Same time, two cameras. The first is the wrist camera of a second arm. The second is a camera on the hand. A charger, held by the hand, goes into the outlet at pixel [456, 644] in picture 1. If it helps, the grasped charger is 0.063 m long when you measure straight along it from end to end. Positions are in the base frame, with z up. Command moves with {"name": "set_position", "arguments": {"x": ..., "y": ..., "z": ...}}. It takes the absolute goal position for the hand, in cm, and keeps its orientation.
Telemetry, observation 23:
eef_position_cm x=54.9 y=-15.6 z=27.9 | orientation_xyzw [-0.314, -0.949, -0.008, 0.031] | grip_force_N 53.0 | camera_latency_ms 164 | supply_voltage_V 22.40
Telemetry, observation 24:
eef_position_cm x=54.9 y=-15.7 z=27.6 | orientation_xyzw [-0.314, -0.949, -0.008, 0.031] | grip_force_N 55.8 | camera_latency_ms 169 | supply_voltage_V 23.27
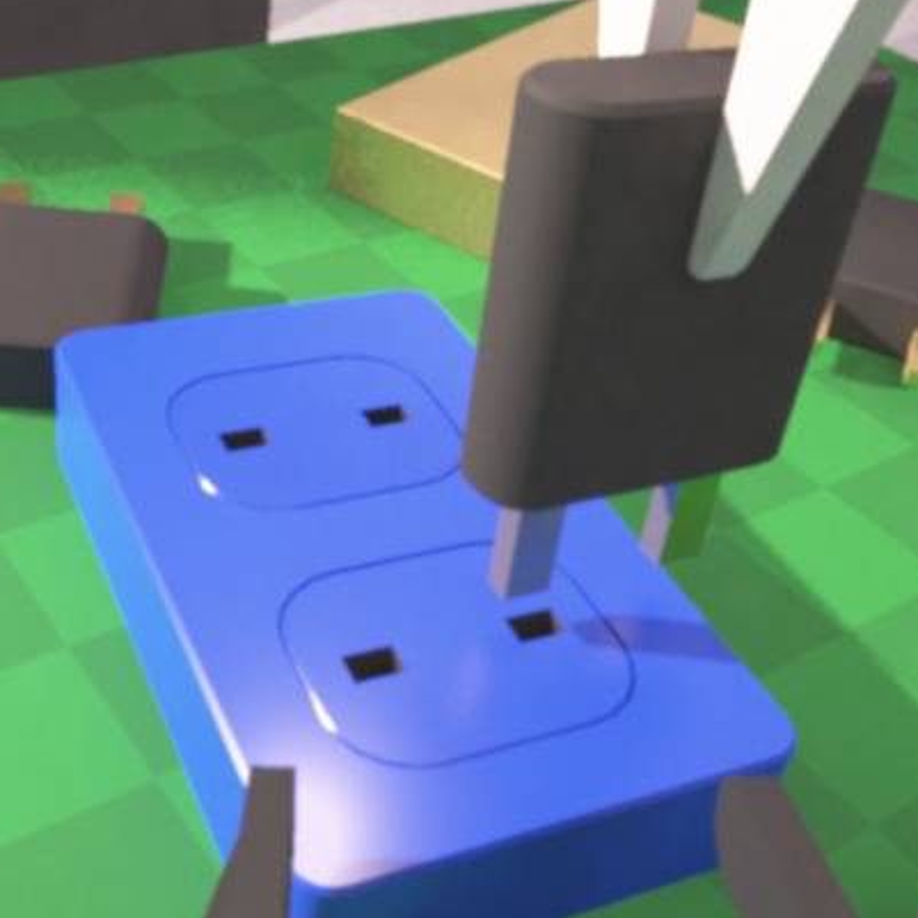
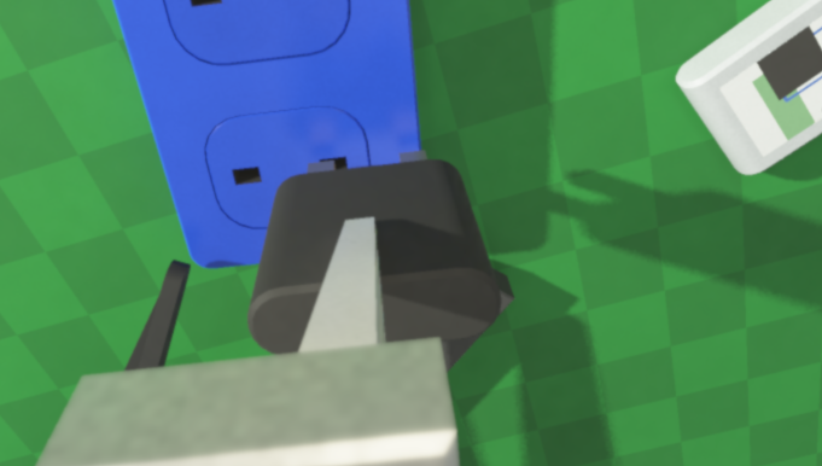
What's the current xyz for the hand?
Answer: x=54.9 y=-15.7 z=27.6
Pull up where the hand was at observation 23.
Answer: x=54.9 y=-15.6 z=27.9
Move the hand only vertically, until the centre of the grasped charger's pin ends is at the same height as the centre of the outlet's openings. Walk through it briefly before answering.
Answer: Now at x=54.9 y=-15.7 z=27.6
Move by x=0.0 y=0.0 z=-0.5
x: 54.9 + 0.0 = 54.9
y: -15.7 + 0.0 = -15.7
z: 27.6 - 0.5 = 27.1
Answer: {"name": "set_position", "arguments": {"x": 54.9, "y": -15.7, "z": 27.1}}
